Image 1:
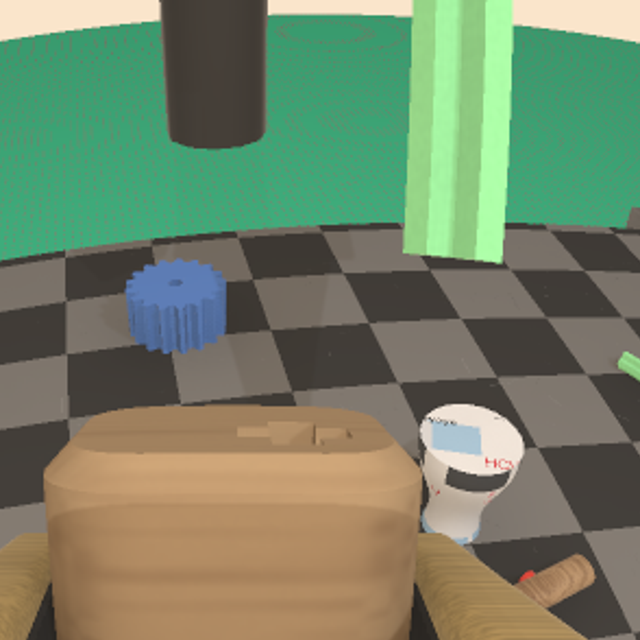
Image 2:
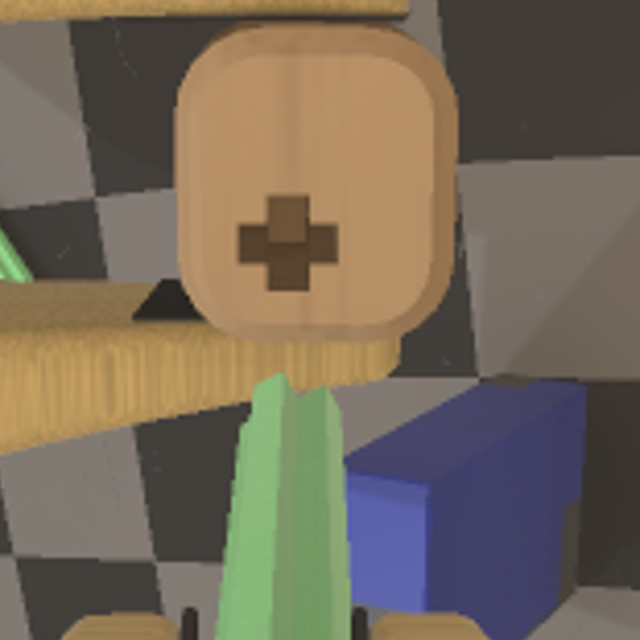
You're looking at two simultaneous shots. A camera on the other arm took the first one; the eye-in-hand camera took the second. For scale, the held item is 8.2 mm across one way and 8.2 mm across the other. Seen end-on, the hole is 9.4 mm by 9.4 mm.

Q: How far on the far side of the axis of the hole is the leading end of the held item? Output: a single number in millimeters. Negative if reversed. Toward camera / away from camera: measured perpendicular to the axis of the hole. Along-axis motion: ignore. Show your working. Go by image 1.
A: Tip at (453, 257), hole at (294, 432)
Gap along the axis ≈ 15.0 mm
Pushed straight in, it lands at (443, 436)
Its miss has a component of 5.4 px to the far side
Scale that way ≈ 2.31 px/mm
Offset = 5.4 / 2.31 = 2.3 mm
So: 2.3
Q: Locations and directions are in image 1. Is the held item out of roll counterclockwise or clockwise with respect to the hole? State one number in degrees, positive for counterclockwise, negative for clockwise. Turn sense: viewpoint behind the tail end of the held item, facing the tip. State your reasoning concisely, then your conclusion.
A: Across its tip, its midline runs from (414, 253) to (489, 262)
Matched to the hole, that would run from (404, 253) to (501, 263)
So it's rolled about 27° counterclockwise
So: 27
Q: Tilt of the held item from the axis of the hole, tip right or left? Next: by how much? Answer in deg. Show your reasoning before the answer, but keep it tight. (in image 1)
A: Tip at (453, 257)
10 mm back along its center line: (459, 138)
If it were straight, that would be at (456, 138)
The difference has a component of 3.2 px right
At about 12.47 px/mm, that's 3.2 / 12.47 = 0.3 mm
Its tail end leans asin(0.3 / 10) = 2° that way, so its tip points left
So: left, 2°
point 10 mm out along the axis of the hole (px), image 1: (296, 311)
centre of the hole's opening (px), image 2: (287, 243)
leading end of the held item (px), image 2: (290, 418)
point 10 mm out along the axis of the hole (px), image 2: (287, 265)
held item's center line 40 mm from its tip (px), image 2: (284, 617)
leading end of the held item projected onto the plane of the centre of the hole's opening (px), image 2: (290, 372)
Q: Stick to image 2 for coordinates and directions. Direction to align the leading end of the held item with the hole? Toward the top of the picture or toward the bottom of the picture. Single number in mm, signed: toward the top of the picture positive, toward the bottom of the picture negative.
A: 12.7
